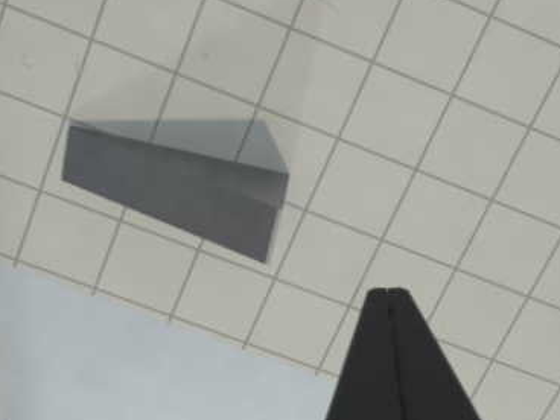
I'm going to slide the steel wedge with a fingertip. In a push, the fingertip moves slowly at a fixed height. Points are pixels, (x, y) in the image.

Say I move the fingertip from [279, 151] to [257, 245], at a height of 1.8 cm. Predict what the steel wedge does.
It slides, and turns clockwise by about 35° (seen from above).

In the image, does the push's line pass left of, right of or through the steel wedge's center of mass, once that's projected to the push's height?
Right of it
